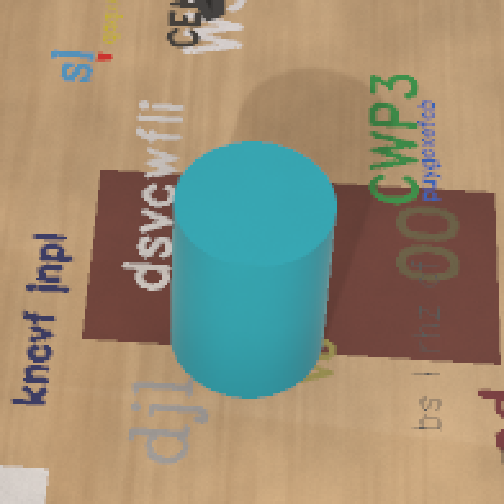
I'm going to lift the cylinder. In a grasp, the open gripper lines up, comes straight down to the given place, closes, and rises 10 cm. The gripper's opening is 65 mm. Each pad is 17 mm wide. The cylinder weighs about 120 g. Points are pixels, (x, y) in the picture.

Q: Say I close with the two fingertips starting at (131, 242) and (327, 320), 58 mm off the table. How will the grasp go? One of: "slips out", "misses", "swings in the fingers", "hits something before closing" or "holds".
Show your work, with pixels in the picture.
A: Way in: clear.
The fingers overlap it by 9 mm from their tips.
They meet a corner or a slope.
That's too steep for friction to hold.
Answer: slips out
